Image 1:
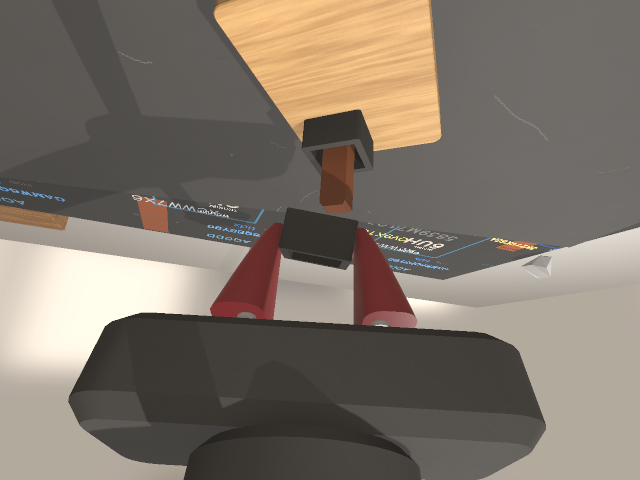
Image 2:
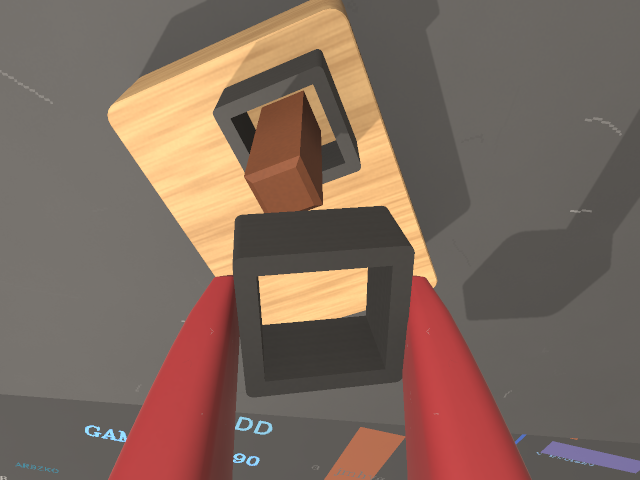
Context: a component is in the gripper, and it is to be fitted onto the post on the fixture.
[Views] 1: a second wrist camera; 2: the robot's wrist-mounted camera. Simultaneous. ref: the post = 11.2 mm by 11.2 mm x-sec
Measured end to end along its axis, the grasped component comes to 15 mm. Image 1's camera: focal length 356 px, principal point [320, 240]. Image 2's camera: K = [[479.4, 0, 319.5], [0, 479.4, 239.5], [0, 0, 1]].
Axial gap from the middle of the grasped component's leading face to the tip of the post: 10.7 mm
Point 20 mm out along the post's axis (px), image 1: [333, 254]
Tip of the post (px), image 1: [335, 209]
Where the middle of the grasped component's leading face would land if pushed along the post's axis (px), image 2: [314, 241]
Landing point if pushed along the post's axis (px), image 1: [323, 197]
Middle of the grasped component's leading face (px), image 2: [313, 275]
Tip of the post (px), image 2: [283, 194]
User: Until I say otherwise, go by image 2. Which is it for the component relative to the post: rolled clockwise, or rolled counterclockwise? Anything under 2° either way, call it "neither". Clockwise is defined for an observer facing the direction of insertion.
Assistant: Clockwise
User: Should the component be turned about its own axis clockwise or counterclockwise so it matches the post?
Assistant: Counterclockwise
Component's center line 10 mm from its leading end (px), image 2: [321, 308]
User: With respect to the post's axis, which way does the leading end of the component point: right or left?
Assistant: Left
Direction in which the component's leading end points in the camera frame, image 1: [0.19, -0.96, 0.19]
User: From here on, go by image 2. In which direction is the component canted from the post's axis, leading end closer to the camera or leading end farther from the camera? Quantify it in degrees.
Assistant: 8° farther
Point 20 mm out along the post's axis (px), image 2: [276, 260]
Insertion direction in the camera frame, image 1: [0.06, -0.94, 0.32]
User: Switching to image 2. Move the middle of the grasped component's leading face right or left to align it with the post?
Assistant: Left
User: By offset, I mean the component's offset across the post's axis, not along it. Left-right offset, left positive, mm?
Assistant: -6.2 mm
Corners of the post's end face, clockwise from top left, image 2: [252, 183], [295, 167], [314, 205], [272, 220]
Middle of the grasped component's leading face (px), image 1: [322, 222]
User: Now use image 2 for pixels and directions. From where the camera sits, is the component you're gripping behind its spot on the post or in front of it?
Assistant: Behind
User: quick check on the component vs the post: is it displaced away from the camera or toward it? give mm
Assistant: away from the camera, 10.2 mm
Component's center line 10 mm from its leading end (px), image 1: [317, 247]
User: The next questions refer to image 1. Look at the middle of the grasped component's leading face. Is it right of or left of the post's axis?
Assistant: Left
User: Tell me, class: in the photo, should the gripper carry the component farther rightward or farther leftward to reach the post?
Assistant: It should carry it farther rightward.
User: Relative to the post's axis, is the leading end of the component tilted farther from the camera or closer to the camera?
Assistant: Closer
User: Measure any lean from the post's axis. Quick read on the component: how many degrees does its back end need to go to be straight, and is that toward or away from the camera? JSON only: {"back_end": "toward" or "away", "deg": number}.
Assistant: {"back_end": "toward", "deg": 7}
